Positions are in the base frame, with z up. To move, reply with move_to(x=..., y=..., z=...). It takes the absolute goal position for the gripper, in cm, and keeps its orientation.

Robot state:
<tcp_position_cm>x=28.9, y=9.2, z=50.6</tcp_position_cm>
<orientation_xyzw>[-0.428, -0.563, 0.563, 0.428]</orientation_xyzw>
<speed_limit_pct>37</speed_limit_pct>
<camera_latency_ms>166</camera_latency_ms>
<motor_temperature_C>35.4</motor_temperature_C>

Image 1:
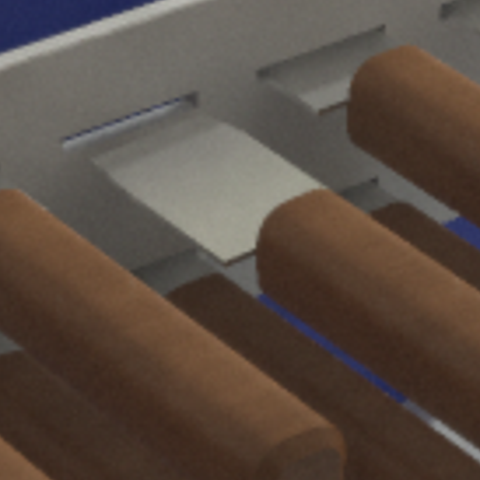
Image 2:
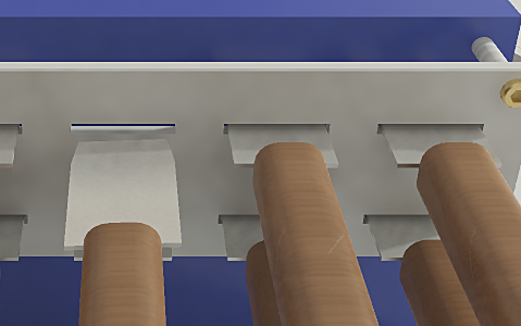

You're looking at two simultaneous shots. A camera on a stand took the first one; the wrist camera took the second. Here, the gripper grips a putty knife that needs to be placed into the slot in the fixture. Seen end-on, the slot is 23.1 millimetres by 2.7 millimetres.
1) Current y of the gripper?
9.2
